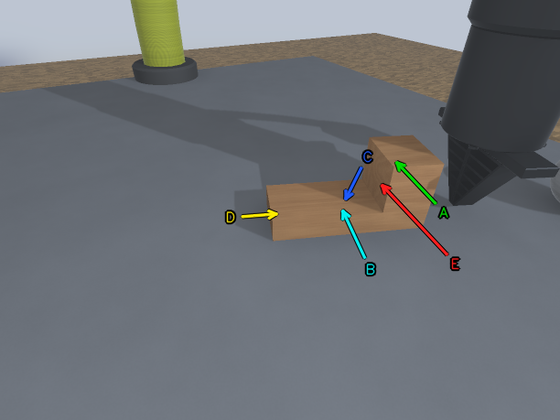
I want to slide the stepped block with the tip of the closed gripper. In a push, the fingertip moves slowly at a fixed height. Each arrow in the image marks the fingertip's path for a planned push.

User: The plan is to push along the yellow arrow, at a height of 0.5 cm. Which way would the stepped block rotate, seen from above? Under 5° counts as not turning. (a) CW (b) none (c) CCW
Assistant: b

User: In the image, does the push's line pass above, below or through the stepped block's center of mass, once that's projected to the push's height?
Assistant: Through it

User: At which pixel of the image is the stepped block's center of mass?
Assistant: [364, 193]

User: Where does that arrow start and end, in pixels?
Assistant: From [242, 216] to [276, 213]
